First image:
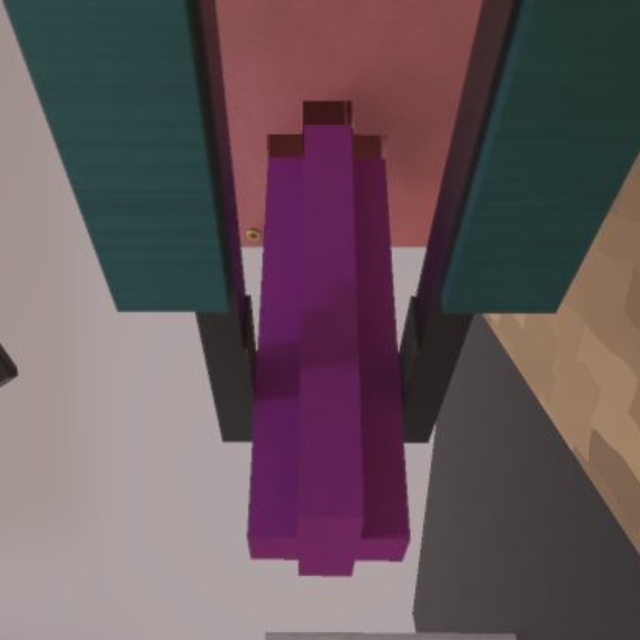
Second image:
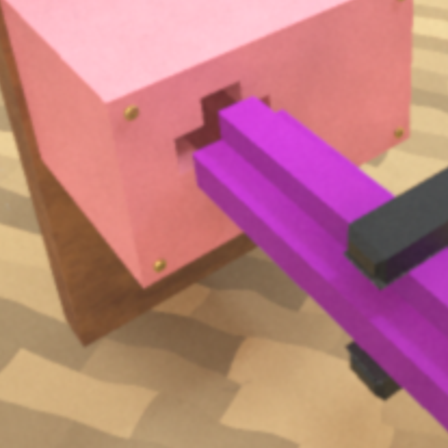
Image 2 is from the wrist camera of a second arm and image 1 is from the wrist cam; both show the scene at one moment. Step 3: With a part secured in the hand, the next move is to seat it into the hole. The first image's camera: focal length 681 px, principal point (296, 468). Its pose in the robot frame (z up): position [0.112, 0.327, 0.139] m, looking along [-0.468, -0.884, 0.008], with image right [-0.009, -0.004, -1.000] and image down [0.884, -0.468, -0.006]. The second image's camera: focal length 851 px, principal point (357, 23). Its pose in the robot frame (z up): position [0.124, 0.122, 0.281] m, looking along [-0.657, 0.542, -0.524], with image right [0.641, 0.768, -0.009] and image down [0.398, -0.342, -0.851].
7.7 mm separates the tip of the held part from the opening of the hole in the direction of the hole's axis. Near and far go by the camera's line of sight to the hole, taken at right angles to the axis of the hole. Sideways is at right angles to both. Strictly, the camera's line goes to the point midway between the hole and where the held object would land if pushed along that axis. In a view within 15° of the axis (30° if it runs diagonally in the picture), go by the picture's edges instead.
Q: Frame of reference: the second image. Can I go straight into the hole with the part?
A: Yes. It's lined up and straight, so slide it straight in.

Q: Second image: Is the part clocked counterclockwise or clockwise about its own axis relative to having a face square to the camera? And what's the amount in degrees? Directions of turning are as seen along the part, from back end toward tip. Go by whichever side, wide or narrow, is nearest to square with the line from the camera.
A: Clockwise, 31°
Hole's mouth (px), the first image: (326, 156)
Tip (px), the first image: (325, 177)
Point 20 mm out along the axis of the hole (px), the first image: (327, 211)
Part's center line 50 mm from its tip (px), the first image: (326, 334)
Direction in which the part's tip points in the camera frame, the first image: [0.02, -0.88, 0.47]
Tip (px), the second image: (240, 146)
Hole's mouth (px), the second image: (225, 133)
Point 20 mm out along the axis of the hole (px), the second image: (267, 171)
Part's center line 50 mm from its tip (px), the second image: (362, 251)
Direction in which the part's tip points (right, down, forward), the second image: [-0.65, -0.39, 0.66]
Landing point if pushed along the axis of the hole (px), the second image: (225, 132)
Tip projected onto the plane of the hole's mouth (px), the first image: (325, 156)
